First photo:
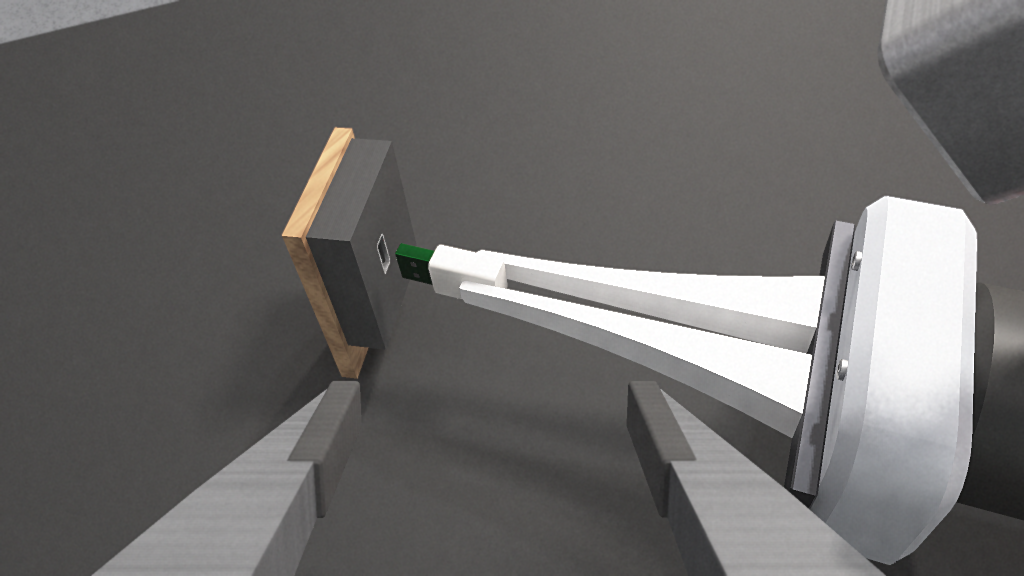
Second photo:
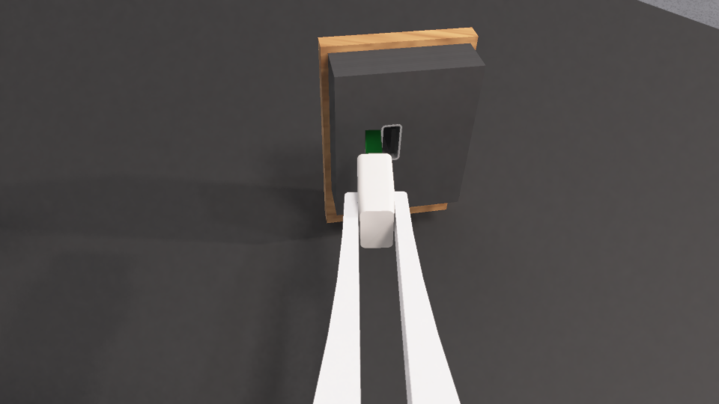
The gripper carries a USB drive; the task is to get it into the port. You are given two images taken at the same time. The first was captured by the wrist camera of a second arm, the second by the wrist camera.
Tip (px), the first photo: (401, 260)
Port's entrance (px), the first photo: (383, 253)
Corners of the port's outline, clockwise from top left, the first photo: (382, 234), (389, 260), (385, 272), (377, 246)
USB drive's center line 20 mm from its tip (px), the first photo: (461, 274)
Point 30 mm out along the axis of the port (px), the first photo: (474, 262)
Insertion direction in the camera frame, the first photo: [-0.98, -0.10, 0.17]
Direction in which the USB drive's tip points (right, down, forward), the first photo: [-0.94, -0.22, 0.27]
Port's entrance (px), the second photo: (390, 143)
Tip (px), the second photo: (372, 146)
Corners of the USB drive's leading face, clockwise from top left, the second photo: (364, 129), (381, 129), (380, 162), (365, 162)
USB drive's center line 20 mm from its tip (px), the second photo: (375, 193)
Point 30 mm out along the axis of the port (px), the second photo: (414, 210)
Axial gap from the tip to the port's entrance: 9.3 mm
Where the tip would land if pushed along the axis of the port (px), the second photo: (366, 127)
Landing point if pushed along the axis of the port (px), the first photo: (372, 257)
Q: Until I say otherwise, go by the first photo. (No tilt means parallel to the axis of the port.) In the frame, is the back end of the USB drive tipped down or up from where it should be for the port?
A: down
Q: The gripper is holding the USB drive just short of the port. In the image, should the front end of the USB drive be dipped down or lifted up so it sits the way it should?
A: down
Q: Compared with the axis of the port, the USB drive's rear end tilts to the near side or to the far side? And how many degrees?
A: Near side, 6.2 deg
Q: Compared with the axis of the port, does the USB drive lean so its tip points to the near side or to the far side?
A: Far side
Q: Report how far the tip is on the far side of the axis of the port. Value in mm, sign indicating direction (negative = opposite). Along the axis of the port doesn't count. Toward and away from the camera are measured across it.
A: -10.1
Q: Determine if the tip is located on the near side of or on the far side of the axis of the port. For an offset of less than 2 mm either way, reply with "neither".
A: Near side
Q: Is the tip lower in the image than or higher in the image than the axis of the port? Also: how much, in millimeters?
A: Lower, 1.5 mm
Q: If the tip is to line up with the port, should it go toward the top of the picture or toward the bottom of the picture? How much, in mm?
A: Up, 1.5 mm
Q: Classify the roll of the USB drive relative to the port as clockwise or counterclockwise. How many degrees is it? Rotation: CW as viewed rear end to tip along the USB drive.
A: Counterclockwise, 1.9 deg
